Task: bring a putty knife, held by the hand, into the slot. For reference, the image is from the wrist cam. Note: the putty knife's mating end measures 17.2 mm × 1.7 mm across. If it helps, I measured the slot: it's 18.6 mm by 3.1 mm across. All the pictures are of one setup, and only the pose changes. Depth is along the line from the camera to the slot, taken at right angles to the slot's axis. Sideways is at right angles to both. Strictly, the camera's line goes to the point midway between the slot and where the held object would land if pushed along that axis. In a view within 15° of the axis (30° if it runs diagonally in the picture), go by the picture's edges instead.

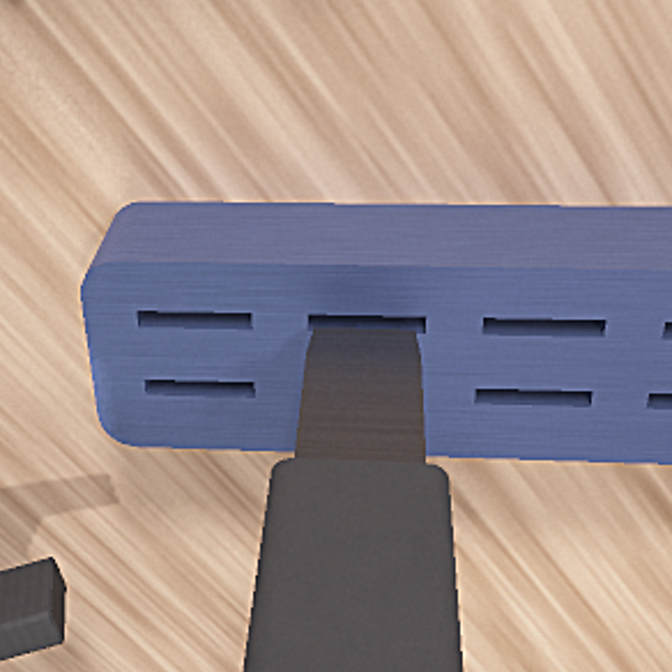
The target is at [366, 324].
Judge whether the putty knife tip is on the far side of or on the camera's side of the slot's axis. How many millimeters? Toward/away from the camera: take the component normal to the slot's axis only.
0 mm
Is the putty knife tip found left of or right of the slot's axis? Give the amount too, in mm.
0 mm
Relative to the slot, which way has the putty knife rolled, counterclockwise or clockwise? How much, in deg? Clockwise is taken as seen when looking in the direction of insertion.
0°

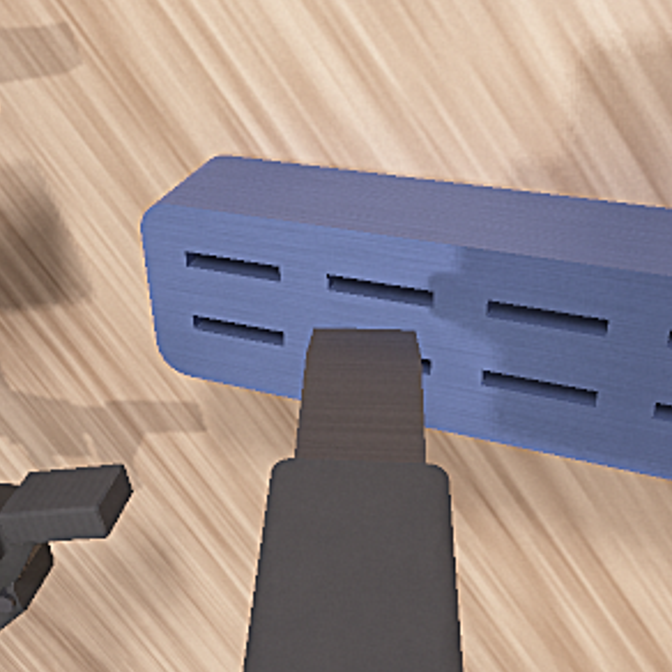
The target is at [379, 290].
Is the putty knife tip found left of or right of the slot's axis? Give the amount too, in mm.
2 mm right
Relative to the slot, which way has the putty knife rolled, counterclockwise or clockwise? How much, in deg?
2° clockwise

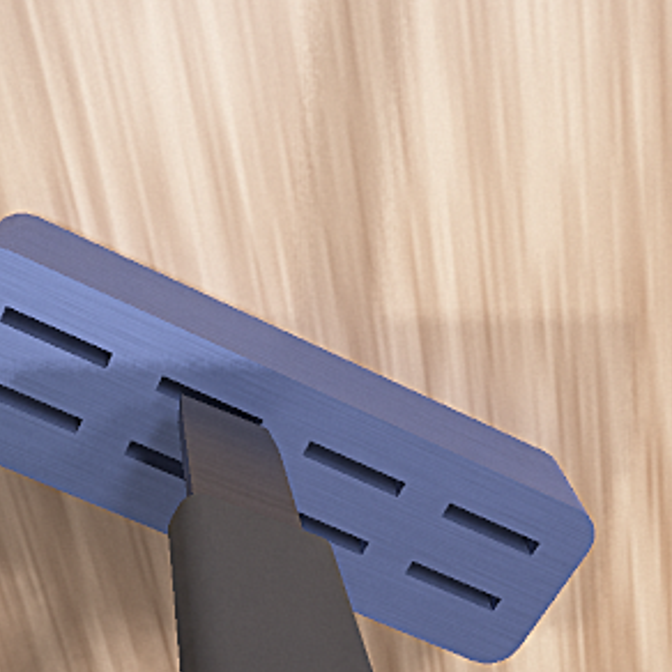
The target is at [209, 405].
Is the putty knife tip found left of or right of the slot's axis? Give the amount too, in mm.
3 mm right
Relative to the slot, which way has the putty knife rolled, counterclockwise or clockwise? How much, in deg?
1° clockwise

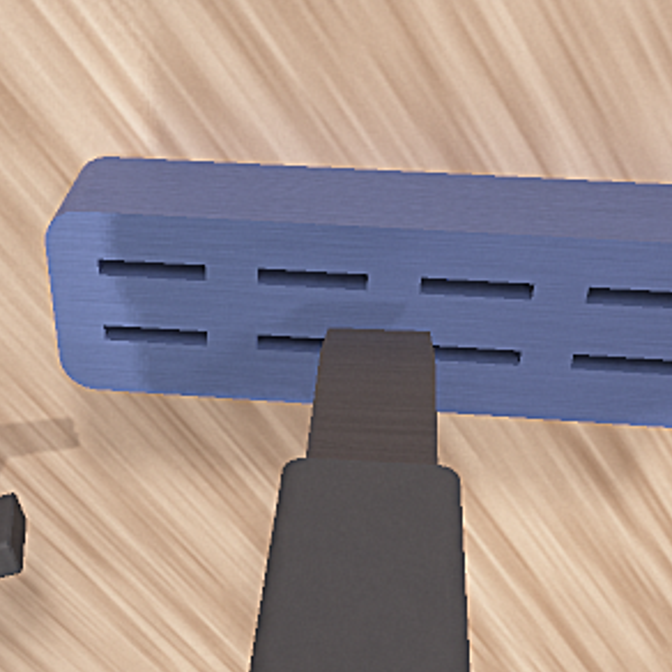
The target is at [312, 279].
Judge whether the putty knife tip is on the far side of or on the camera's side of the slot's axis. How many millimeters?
0 mm
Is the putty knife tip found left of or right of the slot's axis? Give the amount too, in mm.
11 mm right
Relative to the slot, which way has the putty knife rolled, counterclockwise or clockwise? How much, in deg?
2° counterclockwise
